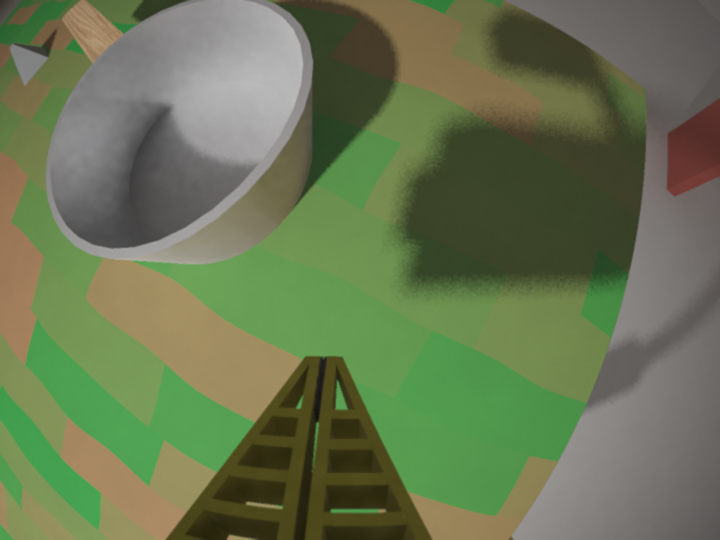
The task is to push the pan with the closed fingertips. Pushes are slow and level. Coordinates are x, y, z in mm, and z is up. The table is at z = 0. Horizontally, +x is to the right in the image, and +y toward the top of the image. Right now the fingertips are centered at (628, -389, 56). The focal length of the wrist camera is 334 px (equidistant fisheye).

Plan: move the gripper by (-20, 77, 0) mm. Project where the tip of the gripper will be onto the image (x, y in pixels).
(269, 121)

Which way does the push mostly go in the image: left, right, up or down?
up

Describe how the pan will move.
It slides, and turns counterclockwise by about 10° (seen from above).

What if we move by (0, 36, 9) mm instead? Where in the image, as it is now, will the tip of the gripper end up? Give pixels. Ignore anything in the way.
(322, 229)

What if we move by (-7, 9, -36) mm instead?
(315, 327)
